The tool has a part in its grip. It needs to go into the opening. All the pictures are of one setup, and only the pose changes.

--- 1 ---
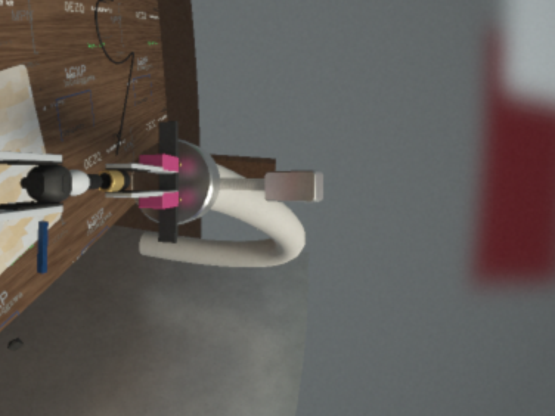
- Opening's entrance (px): (104,181)
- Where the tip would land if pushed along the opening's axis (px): (104,181)

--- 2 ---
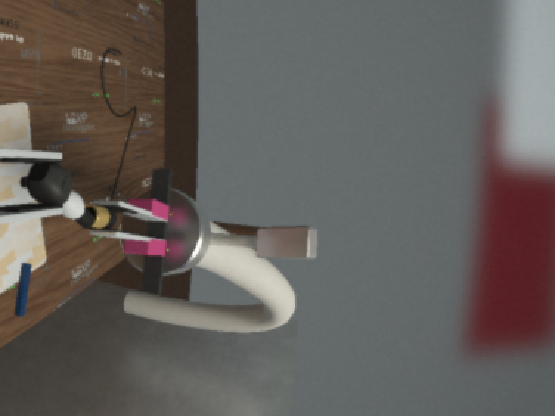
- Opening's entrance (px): (88,215)
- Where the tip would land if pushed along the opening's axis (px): (90,222)

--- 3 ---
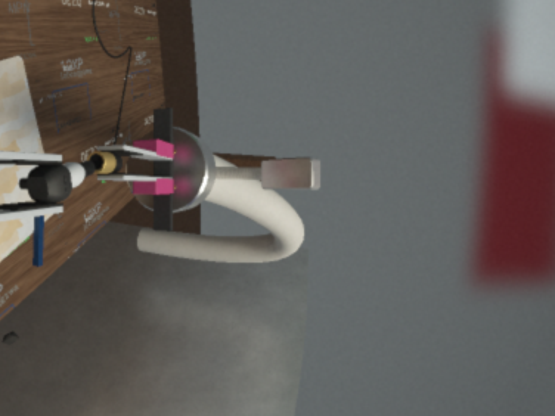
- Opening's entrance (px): (95,162)
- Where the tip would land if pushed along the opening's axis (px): (93,167)

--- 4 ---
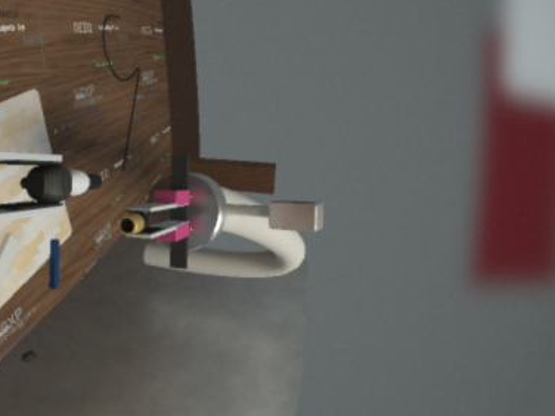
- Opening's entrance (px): (127,225)
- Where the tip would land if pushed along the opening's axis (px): (121,180)

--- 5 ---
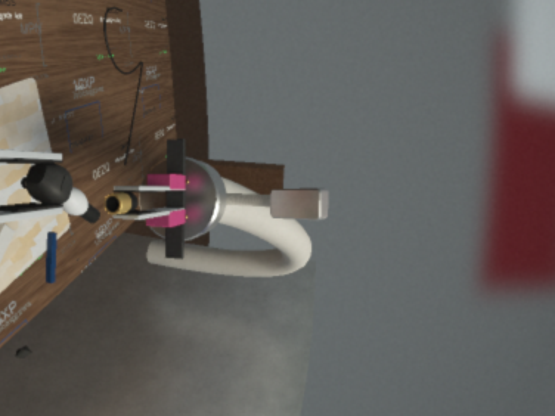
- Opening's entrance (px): (112,204)
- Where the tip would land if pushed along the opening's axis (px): (112,213)
